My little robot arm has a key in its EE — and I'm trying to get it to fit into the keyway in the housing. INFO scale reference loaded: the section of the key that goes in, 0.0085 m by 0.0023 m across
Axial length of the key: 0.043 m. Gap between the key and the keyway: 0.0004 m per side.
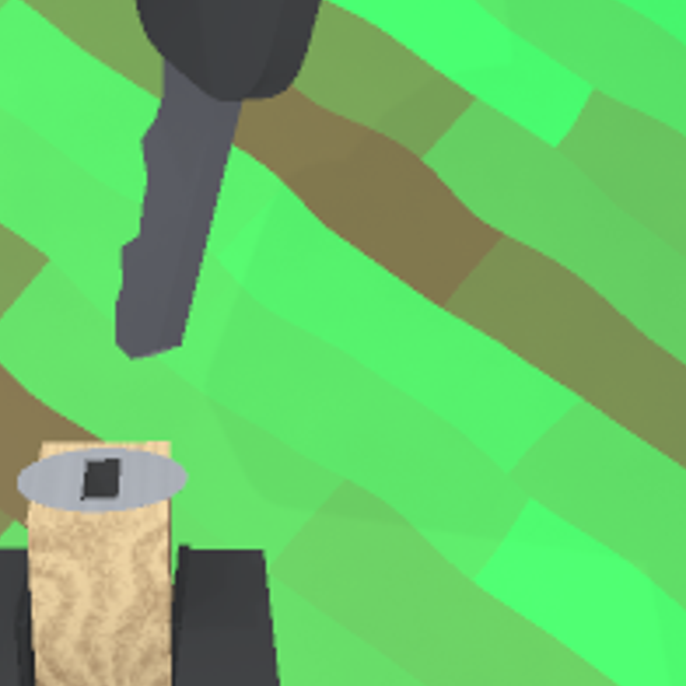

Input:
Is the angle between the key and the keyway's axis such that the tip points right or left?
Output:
Left

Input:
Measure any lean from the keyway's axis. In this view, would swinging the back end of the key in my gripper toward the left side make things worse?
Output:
No

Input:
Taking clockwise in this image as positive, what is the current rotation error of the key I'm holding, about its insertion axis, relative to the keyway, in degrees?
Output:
-34°

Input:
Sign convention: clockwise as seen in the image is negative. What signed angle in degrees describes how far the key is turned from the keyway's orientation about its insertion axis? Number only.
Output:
34

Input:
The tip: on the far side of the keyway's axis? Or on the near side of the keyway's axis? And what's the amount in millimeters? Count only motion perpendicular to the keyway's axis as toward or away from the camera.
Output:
Near side, 2.5 mm

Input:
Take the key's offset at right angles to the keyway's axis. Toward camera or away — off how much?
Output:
2.5 mm toward the camera.

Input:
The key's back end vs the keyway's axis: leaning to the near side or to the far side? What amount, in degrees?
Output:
Near side, 16 degrees

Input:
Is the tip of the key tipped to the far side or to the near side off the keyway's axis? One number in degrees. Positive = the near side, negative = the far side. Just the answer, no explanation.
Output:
-16
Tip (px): (134, 349)
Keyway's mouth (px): (101, 479)
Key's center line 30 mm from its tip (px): (214, 14)
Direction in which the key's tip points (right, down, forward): [-0.23, 0.74, 0.63]
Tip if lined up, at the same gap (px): (97, 340)
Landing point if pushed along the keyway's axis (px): (138, 489)
